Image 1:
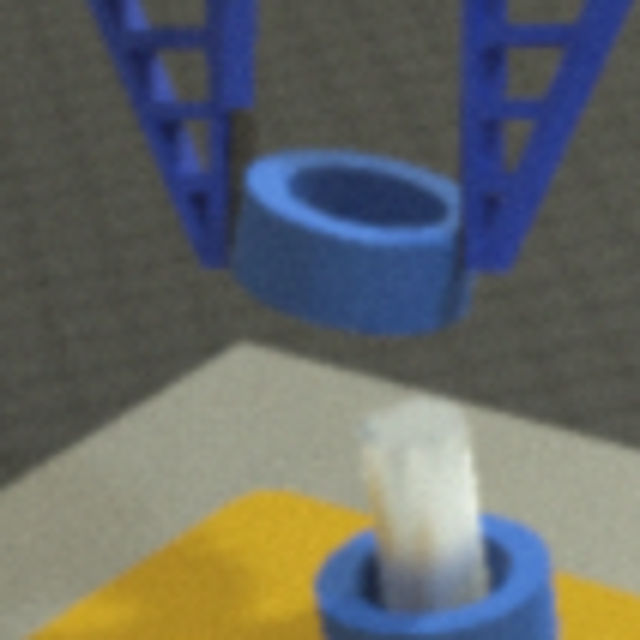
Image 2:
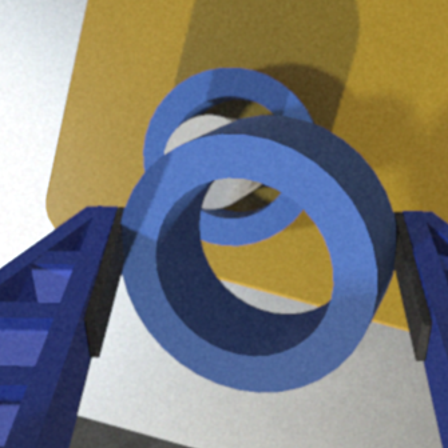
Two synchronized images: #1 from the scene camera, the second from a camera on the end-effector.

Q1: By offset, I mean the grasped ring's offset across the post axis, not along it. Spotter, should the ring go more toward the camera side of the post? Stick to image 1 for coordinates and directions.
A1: Yes
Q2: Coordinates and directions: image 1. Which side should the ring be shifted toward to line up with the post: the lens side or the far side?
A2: the lens side
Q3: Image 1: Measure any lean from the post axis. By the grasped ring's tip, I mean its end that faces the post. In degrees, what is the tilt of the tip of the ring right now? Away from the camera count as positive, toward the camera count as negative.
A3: -3°
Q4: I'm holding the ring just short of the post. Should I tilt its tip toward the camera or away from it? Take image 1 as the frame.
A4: Away from the camera.
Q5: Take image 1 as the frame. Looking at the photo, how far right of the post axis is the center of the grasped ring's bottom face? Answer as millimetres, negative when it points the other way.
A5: -6.2
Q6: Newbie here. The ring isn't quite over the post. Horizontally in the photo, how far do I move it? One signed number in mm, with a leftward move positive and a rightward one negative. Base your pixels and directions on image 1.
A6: -6.2 mm
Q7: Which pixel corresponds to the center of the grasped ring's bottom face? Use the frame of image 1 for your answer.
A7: (350, 285)
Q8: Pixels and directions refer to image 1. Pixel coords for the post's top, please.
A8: (412, 424)
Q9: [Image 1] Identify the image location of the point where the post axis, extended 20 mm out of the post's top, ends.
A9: (396, 305)
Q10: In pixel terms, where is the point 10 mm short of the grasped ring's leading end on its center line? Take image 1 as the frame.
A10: (362, 225)
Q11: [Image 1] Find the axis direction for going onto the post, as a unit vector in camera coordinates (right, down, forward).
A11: [0.03, 0.89, 0.45]
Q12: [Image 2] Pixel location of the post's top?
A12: (209, 162)
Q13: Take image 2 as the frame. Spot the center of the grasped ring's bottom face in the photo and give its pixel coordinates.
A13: (277, 236)
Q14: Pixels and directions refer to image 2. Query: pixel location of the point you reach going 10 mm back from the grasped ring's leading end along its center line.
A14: (253, 259)
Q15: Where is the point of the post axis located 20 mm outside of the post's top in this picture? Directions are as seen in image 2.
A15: (186, 167)
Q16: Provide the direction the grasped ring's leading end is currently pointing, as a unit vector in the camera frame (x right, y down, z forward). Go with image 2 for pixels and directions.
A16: [0.31, -0.33, 0.89]
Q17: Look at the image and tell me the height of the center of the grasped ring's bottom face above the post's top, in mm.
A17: 16.8 mm
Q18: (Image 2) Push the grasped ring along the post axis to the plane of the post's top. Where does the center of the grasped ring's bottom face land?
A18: (284, 223)
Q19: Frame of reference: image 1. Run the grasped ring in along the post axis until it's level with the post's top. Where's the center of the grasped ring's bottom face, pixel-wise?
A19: (364, 384)
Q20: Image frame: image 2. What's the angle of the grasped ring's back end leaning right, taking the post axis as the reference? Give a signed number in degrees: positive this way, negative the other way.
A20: -14
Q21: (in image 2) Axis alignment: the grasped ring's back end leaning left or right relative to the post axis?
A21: left
